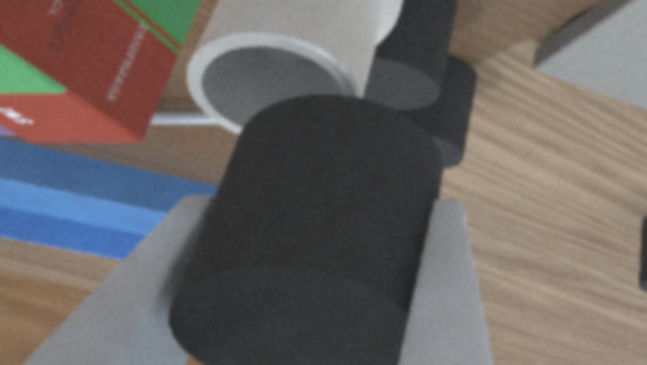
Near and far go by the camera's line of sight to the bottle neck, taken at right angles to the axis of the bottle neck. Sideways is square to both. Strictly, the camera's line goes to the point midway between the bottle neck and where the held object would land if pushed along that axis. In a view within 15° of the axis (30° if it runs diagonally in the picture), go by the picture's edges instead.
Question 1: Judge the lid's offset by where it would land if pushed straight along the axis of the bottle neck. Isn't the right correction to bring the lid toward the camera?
Yes
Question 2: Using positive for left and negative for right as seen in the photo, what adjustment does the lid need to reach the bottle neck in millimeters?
+12 mm
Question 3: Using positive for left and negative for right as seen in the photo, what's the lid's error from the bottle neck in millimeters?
-12 mm
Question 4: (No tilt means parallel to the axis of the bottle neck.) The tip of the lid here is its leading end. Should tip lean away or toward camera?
toward
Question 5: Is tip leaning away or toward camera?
away
